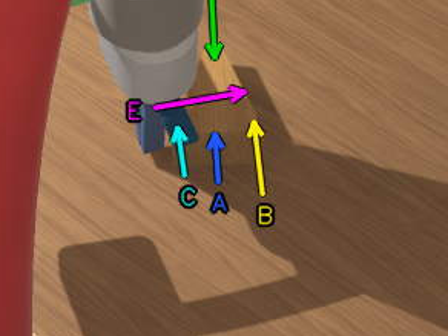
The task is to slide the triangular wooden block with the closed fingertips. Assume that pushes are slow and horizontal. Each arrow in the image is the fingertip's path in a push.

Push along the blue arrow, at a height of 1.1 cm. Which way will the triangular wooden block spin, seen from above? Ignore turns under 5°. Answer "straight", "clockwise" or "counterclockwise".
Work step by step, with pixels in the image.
The push goes from (218, 182) to (215, 134).
In the image, it goes mostly up.
The center of mass is at (215, 113). Projected to the push's height, it's at (214, 121).
The push's line passes through the center of mass.
Pushing up, through the center of mass, slides it with almost no turn.
Answer: straight
